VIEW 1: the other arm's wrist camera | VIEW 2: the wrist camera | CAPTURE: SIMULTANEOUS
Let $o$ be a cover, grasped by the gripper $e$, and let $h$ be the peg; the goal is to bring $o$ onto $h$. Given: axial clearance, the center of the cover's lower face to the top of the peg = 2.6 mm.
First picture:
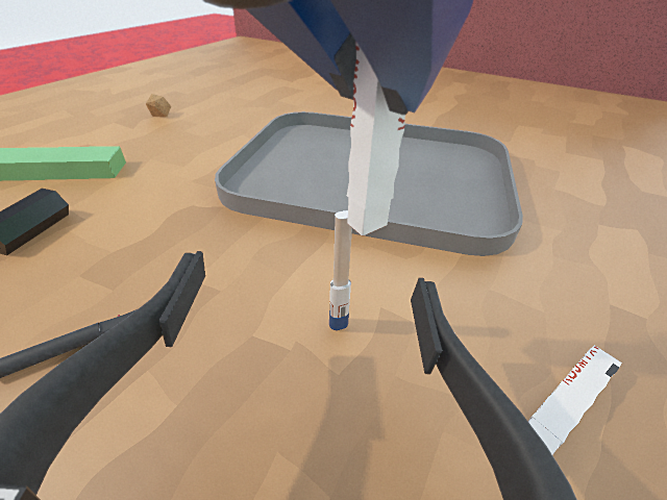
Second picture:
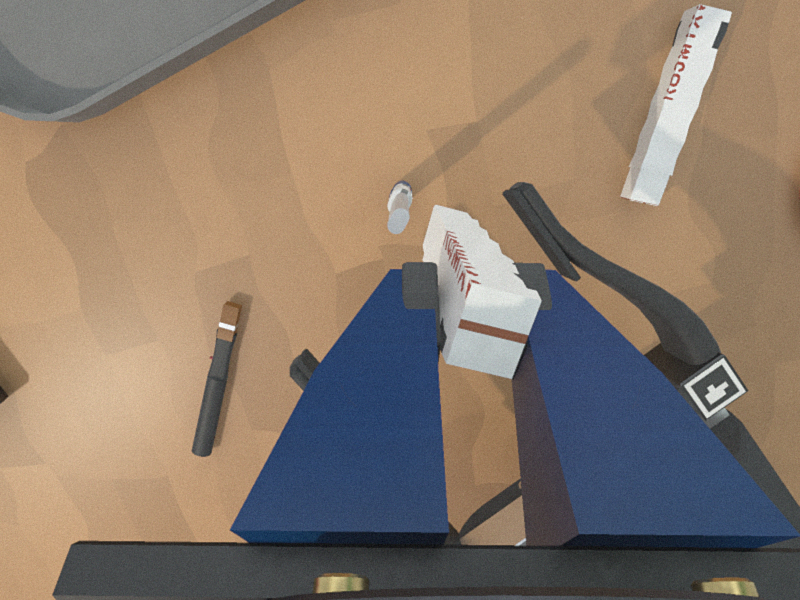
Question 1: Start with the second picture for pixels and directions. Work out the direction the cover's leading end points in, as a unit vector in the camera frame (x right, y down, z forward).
[0.00, -0.34, 0.94]
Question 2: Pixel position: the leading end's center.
(445, 230)
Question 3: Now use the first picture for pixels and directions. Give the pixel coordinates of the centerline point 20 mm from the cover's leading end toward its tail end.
(371, 178)
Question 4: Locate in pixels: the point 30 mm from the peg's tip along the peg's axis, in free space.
(347, 144)
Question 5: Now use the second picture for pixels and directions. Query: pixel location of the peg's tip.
(398, 221)
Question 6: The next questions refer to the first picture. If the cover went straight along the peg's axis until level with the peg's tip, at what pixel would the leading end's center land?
(366, 229)
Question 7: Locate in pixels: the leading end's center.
(367, 224)
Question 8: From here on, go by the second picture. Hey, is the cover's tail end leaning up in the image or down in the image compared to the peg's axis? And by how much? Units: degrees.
1 degree down
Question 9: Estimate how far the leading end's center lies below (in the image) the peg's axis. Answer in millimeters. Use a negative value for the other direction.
+2.1
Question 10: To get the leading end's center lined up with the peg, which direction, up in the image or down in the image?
up
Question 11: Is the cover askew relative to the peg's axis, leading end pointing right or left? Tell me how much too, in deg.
1 degree left
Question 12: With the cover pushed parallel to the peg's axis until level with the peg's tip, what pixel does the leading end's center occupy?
(444, 228)
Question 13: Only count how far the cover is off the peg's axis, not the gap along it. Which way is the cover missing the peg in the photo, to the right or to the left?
It's missing it to the right.
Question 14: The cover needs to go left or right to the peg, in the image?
Left
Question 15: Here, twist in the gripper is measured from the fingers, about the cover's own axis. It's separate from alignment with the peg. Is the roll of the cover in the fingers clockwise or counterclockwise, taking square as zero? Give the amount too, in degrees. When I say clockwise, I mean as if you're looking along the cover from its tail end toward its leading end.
14 degrees clockwise
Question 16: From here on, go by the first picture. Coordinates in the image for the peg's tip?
(344, 214)
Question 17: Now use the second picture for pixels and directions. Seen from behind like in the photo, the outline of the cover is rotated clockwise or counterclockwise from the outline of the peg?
counterclockwise
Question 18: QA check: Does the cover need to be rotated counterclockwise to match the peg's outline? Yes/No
No
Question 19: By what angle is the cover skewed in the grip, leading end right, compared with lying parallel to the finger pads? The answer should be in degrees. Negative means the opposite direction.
-1
